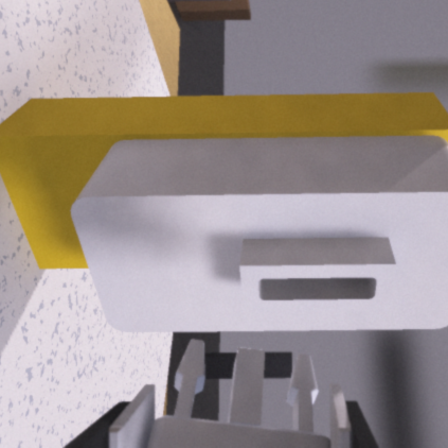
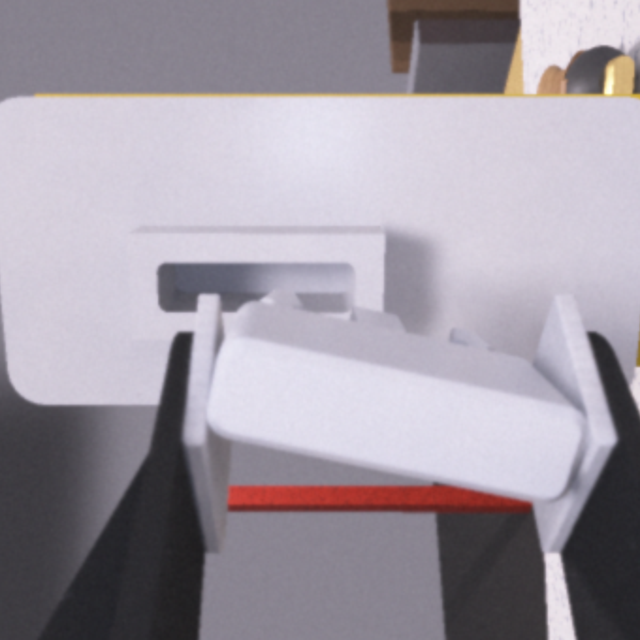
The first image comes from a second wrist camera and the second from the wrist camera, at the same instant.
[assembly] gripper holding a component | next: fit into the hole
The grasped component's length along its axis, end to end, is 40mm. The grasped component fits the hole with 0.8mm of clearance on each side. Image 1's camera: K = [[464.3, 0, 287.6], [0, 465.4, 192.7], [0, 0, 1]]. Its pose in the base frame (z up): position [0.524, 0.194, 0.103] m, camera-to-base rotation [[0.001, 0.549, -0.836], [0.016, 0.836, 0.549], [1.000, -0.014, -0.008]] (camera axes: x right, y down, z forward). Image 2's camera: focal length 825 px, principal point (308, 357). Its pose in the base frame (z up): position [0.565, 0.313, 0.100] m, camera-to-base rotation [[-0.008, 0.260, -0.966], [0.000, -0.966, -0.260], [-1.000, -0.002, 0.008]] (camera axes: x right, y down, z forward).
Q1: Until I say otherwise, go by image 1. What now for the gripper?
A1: Twist the component 12 degrees anticlockwise, as seen from its rear end. Move the component 17.5 mm to the right and 1.8 mm away from the viewer. Then guide it straight in.

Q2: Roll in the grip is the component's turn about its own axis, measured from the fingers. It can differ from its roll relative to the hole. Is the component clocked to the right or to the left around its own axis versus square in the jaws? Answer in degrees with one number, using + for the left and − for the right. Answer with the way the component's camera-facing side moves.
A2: -12
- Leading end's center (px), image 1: (249, 356)
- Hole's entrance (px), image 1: (317, 289)
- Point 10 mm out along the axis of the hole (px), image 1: (319, 316)
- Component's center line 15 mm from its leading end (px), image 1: (244, 417)
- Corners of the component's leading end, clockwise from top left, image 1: (190, 338), (311, 355), (304, 372), (188, 357)
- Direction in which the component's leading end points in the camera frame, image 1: [0.01, -0.56, 0.83]
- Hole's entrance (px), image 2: (256, 287)
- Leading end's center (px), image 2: (368, 333)
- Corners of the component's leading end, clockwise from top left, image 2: (274, 287), (473, 331), (460, 378), (264, 336)
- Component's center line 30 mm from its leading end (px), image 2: (389, 395)
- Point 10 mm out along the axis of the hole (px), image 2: (251, 299)
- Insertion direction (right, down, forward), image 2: [0.01, -0.26, 0.97]
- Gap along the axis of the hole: 24.0 mm
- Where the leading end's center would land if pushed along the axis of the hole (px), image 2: (359, 300)
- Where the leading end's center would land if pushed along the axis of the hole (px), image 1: (255, 284)
